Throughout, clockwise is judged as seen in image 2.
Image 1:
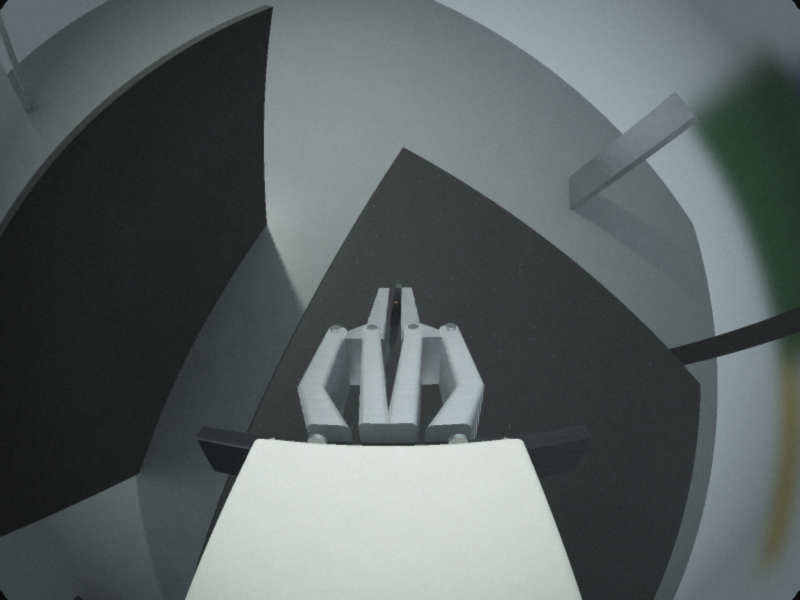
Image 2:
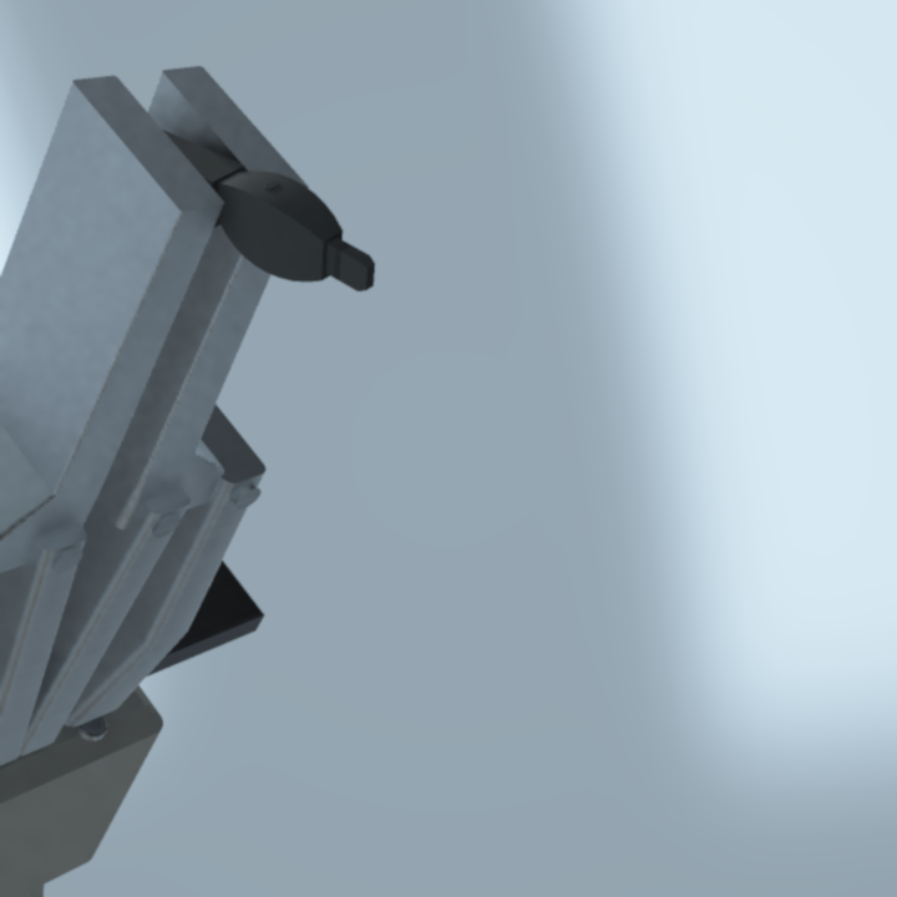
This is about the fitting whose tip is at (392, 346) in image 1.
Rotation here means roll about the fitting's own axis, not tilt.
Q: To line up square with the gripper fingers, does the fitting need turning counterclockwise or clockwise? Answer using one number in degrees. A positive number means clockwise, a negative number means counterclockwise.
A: 12
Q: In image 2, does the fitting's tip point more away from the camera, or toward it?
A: Toward
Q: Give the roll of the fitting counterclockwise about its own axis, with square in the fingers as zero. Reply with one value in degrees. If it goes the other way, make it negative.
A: 12
